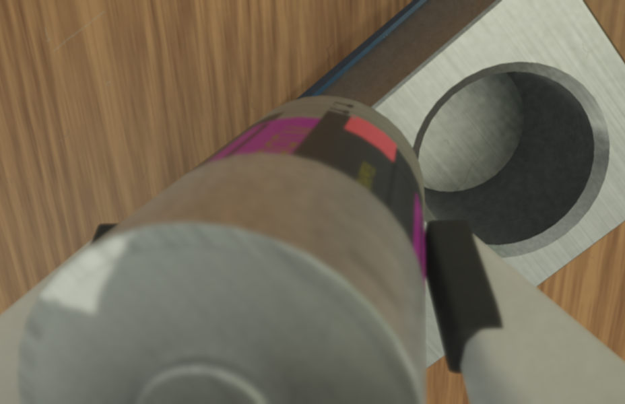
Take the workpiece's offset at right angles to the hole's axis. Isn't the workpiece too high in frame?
No
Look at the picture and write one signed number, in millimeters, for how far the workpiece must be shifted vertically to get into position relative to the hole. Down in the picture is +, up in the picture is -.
-1 mm
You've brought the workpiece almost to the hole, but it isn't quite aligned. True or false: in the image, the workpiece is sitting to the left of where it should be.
True
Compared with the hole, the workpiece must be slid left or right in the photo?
Right
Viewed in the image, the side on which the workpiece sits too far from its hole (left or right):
Left
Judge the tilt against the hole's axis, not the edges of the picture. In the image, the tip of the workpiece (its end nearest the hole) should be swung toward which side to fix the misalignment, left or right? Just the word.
left
